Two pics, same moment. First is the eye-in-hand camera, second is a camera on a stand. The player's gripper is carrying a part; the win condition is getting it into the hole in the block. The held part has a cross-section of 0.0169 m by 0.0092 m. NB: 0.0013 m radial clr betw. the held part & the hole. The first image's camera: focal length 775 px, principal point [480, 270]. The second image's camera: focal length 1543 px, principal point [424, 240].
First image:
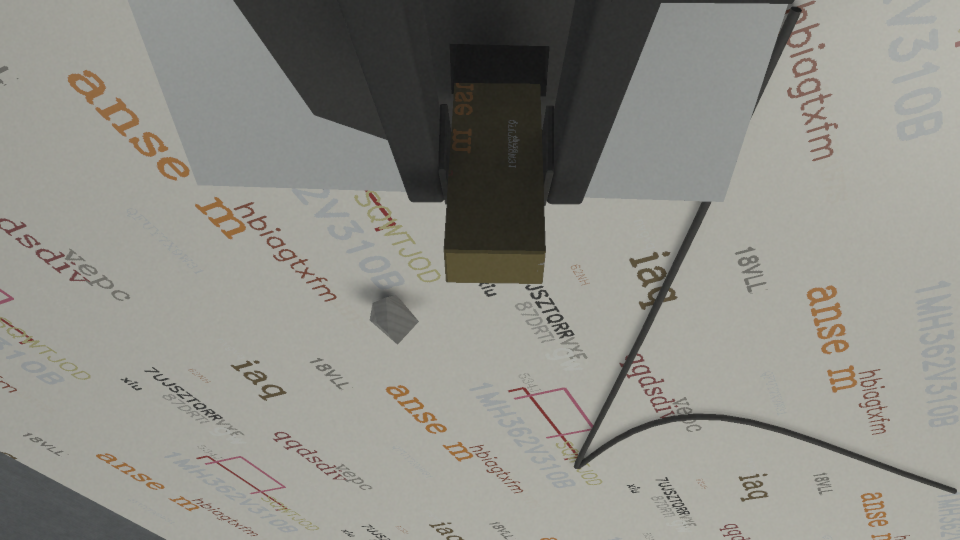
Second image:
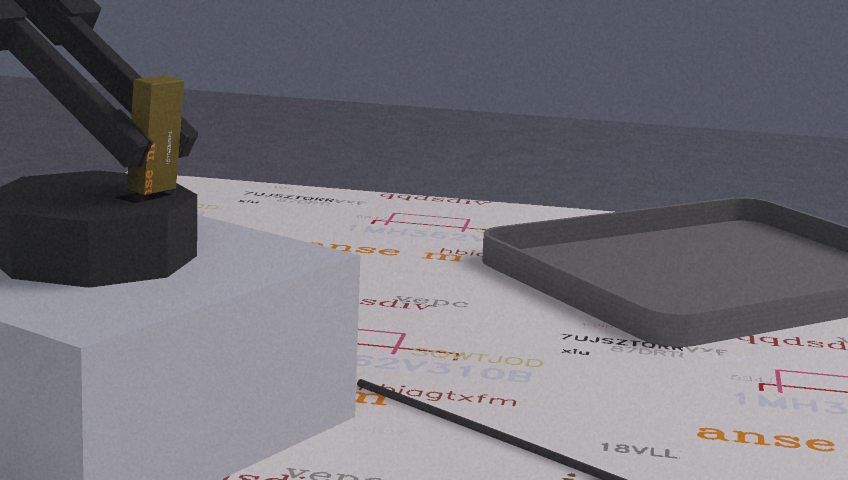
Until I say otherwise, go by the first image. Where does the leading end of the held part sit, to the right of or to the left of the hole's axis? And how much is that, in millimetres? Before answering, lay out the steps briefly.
Leading end at [496, 99], hole at [499, 70]
Gap along the axis ≈ 3.4 mm
Pushed straight in, it lands at [497, 89]
Its miss has a component of 0.4 px to the left
Scale that way ≈ 4.93 px/mm
Offset = 0.4 / 4.93 = 0.1 mm
Answer: left, 0.1 mm
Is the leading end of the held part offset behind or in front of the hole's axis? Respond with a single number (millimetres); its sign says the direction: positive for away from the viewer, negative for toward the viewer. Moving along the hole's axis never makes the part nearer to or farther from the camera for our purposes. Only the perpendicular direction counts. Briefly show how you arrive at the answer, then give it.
The first image: leading end at [496, 99], hole at [499, 70]
The second image: leading end at [151, 189], hole at [143, 196]
Let g be the gap along the axis, d the offset away from the first image's camera, and s the offset to the right in the first image
s ≈ -0.1 mm
In the first image it looks 5.7 mm out along the axis: 0.57 g + 0.82 d = 5.7
In the second image it looks 2.5 mm out along the axis: 0.97 g - 0.18 d + 0.17 s = 2.5
Solving: g = 3.4 mm, d = 4.6 mm
Answer: 4.6
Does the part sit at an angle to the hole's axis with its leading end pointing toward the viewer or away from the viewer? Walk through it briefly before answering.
If it were straight, the part would be seen about 37° from end-on
It's seen about 41° from end-on
Its rear end leans 41 - 37 = 4° away from the viewer, so its leading end points toward the viewer
Answer: toward
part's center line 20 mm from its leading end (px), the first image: [495, 171]
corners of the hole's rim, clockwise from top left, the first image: [449, 43], [549, 46], [545, 96], [451, 93]
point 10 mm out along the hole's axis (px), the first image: [497, 101]
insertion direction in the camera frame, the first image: [0.05, -0.75, 0.65]
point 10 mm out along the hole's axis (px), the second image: [143, 170]
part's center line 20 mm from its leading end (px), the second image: [155, 138]
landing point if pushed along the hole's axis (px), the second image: [151, 198]
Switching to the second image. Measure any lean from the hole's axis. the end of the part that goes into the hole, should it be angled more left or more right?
right
